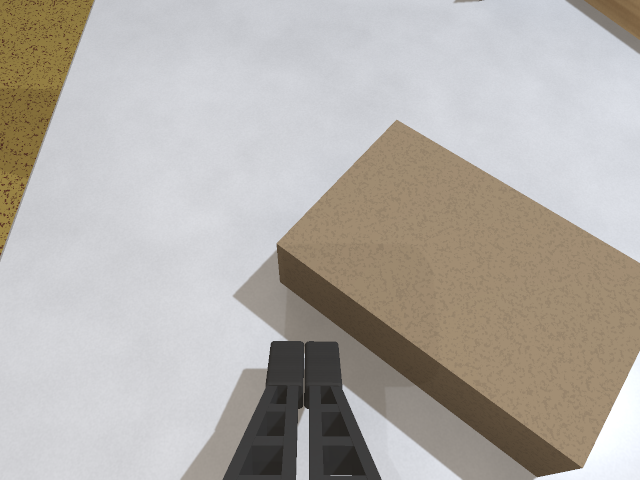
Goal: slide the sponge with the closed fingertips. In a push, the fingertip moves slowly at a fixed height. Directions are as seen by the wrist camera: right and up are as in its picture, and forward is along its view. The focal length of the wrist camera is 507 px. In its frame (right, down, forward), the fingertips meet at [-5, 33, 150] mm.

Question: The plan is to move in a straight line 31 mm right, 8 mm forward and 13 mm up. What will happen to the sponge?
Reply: It slides along with almost no turn.
